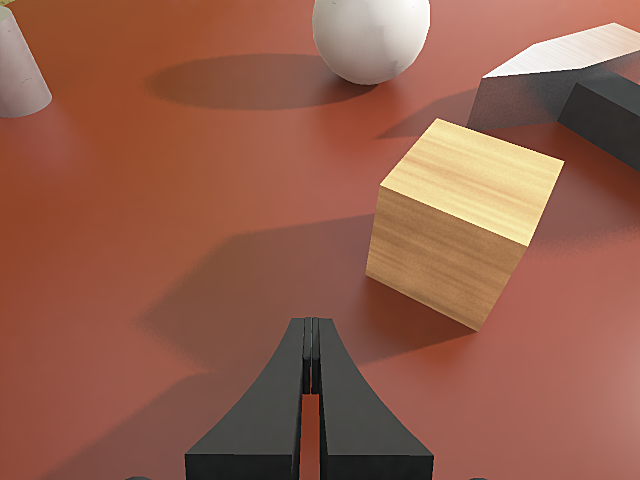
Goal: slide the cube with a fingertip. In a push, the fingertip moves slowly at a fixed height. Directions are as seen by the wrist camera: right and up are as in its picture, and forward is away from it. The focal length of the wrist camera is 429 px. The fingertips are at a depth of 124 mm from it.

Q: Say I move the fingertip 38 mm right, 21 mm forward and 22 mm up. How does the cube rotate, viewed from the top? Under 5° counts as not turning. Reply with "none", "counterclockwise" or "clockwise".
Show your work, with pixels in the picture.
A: The push goes from [311, 332] to [425, 254].
In the picture, it goes mostly right.
The center of mass is at [457, 222]. Projected to the push's height, it's at [451, 237].
The push's line passes through the center of mass.
Pushing right, through the center of mass, slides it with almost no turn.
Answer: none

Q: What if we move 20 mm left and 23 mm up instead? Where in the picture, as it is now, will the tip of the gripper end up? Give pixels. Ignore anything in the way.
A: [243, 254]

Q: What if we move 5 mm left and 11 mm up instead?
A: [293, 293]
